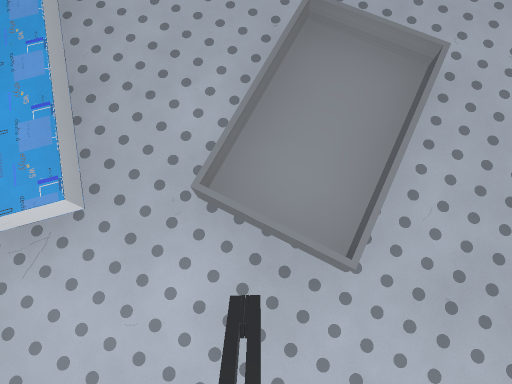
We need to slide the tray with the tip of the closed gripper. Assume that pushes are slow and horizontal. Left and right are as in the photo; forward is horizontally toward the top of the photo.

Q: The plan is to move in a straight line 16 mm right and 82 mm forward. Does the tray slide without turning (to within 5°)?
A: No
